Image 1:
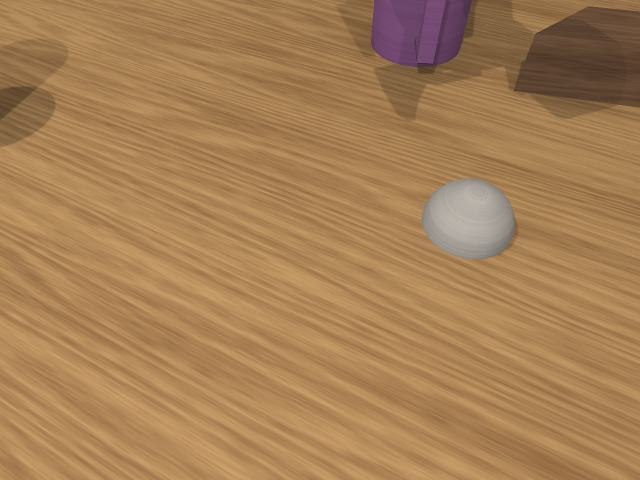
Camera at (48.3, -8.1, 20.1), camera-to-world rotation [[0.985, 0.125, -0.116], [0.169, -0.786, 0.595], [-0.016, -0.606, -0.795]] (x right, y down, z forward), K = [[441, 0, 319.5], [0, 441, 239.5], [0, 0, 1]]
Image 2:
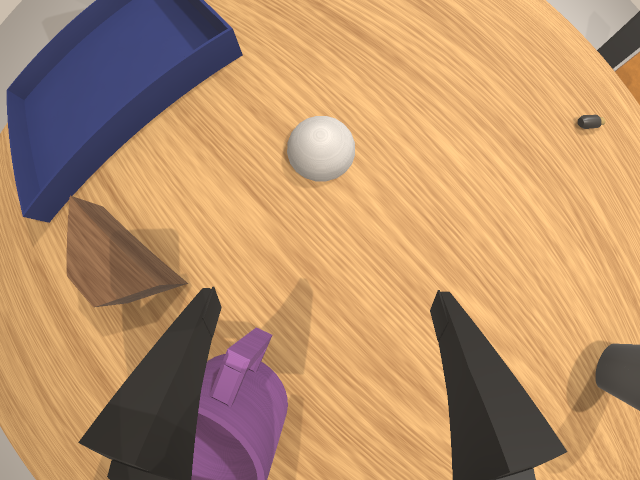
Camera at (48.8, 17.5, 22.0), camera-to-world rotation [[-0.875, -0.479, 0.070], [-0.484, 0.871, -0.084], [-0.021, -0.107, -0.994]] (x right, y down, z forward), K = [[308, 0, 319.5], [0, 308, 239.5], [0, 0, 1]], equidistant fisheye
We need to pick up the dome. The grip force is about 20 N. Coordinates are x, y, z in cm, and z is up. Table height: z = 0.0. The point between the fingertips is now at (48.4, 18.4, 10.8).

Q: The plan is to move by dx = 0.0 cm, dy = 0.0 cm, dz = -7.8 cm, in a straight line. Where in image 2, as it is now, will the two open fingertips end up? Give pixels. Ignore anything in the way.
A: (260, 288) and (391, 289)

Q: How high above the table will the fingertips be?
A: 3.0 cm

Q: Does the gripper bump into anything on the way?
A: Yes
